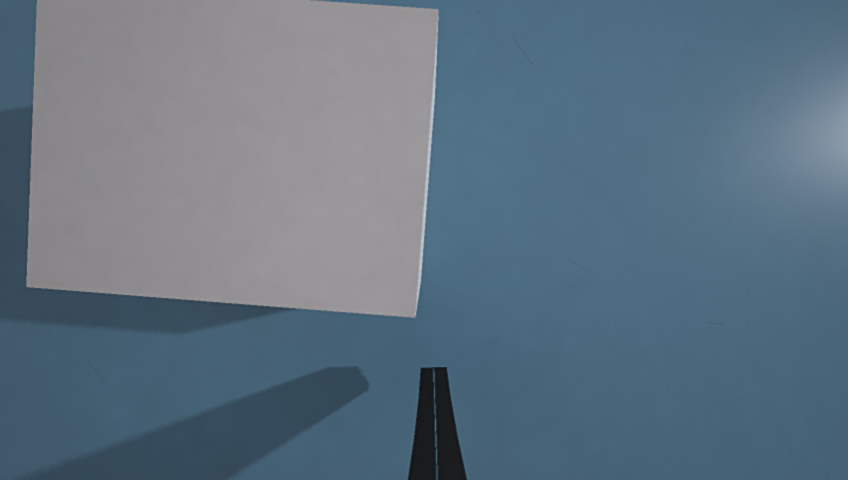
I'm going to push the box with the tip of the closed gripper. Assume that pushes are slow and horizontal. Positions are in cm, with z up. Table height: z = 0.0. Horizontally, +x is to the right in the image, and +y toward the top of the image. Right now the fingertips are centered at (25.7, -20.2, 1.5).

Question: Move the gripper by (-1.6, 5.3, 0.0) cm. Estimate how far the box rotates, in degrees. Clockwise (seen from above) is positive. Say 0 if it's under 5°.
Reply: -35

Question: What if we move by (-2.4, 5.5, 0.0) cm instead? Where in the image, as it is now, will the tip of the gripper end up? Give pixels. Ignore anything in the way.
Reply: (333, 151)

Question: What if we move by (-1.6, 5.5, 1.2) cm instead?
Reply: (358, 142)
